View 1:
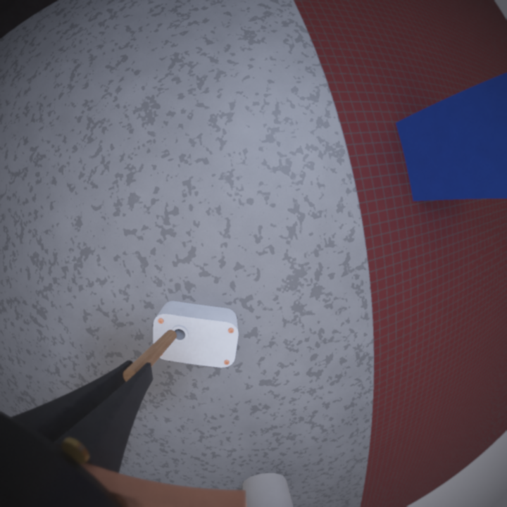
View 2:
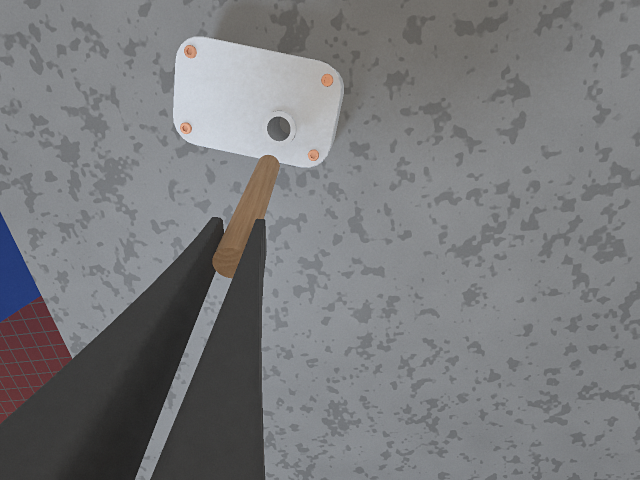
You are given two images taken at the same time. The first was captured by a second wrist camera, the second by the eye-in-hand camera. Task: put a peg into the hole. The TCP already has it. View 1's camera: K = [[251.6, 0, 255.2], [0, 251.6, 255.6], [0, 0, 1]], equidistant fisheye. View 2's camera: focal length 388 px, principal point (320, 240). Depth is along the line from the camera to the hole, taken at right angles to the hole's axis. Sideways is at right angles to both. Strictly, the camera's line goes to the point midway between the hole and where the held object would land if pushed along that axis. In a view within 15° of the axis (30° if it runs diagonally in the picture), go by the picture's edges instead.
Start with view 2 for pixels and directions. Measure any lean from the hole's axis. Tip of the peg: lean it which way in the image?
Right

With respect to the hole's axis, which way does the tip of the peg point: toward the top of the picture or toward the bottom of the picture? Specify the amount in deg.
8.4° up

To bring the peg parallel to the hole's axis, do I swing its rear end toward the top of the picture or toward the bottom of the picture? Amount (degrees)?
8.4° up

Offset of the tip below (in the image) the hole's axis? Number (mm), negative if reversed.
9.2

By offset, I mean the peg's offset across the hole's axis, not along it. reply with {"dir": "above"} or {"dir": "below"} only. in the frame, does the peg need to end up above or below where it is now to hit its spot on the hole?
{"dir": "above"}
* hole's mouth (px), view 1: (179, 334)
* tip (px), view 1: (171, 335)
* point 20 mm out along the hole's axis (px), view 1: (173, 348)
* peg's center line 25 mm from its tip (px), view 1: (156, 350)
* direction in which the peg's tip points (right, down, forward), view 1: [-0.03, 0.00, 1.00]
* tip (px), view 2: (268, 165)
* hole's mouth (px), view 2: (278, 129)
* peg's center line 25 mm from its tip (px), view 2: (256, 197)
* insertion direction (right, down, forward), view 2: [0.09, -0.37, 0.93]
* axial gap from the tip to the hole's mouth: 19.8 mm
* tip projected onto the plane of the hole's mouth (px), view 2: (280, 155)
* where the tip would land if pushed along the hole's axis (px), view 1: (177, 322)

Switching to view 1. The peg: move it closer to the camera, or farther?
Farther

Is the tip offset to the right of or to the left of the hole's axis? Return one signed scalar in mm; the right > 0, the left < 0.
-4.6
